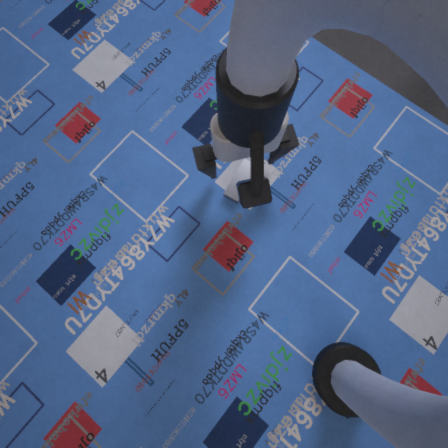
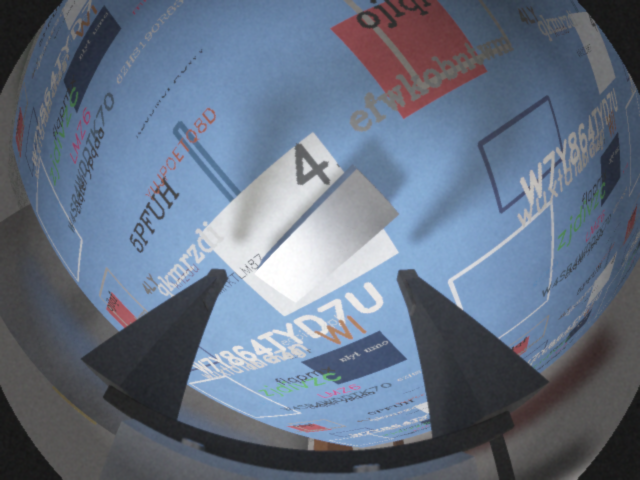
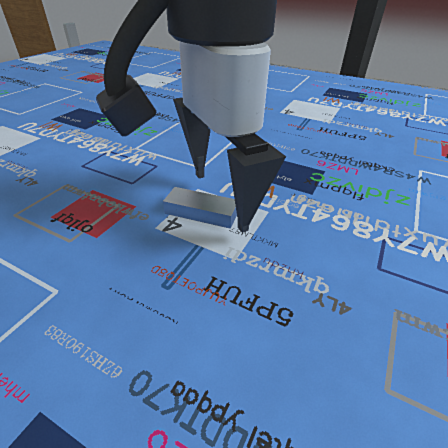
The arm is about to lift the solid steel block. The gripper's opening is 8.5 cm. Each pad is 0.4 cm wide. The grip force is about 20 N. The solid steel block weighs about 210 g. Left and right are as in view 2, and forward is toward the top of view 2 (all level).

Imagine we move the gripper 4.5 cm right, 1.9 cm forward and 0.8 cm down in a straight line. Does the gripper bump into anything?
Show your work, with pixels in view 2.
Path of the gripper's tip: [309, 276] to [403, 234]
Height above the table: 1.5 cm to 0.7 cm
After 2.1 cm, a finger hits the solid steel block at [259, 268].
Answer: Yes
